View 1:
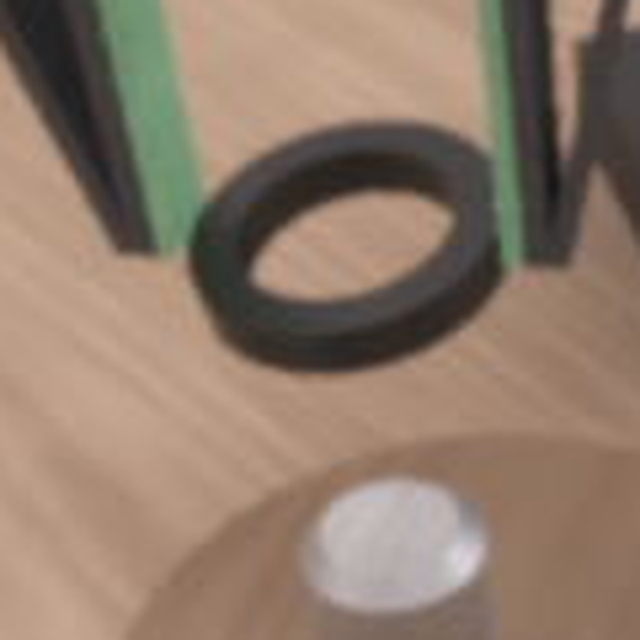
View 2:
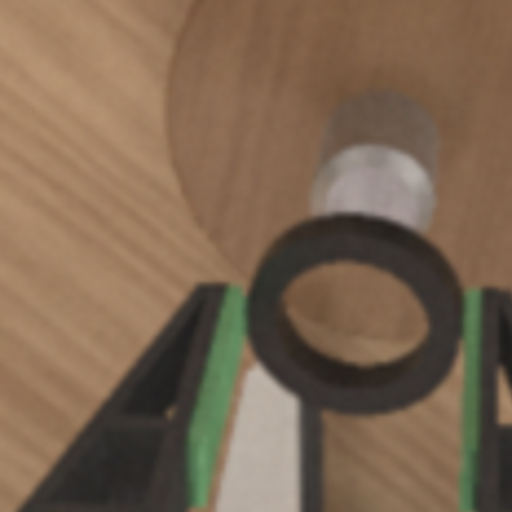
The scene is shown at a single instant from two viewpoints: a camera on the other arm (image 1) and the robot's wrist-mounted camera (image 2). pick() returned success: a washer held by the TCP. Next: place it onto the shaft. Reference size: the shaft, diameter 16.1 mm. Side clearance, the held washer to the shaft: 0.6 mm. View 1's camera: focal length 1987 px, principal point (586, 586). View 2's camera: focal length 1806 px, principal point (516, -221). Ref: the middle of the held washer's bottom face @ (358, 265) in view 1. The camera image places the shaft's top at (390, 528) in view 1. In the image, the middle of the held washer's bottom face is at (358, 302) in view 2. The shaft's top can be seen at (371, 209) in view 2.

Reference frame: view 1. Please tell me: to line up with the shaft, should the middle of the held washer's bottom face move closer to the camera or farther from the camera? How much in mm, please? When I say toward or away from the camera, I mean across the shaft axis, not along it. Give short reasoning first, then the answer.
View 1: leading end at (358, 265), shaft at (390, 528)
View 2: leading end at (358, 302), shaft at (371, 209)
Let g be the gap along the axis, d the offset away from view 1's camera, and s the offset to the right in view 1
s ≈ 1.0 mm
In view 1 it looks 20.5 mm out along the axis: 0.73 g + 0.68 d = 20.5
In view 2 it looks 10.4 mm out along the axis: 0.49 g - 0.8 d - 0.35 s = 10.4
Solving: g = 25.9 mm, d = 2.4 mm
=> Closer, 2.4 mm
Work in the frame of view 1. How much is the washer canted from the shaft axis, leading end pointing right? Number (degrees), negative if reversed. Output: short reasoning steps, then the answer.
Leading end at (358, 265)
10 mm back along its center line: (325, 163)
If it were straight, that would be at (340, 155)
The difference has a component of 16.5 px left
At about 13.55 px/mm, that's 16.5 / 13.55 = 1.2 mm
Its rear end leans asin(1.2 / 10) = 7° that way, so its leading end points right
=> +7
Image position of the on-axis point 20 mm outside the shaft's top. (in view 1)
(359, 344)
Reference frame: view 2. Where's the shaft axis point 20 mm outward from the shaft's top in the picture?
(360, 294)
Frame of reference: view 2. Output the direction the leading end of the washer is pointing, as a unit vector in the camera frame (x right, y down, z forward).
[0.09, -0.36, 0.93]
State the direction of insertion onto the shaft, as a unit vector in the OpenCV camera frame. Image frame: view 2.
[-0.01, -0.27, 0.96]
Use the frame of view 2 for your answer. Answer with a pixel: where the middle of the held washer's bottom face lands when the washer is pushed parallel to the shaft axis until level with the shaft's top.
(373, 191)
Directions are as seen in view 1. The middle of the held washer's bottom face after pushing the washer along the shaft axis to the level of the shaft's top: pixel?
(398, 508)
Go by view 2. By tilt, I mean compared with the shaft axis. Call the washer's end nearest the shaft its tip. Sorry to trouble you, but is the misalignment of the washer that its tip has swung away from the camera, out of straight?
No
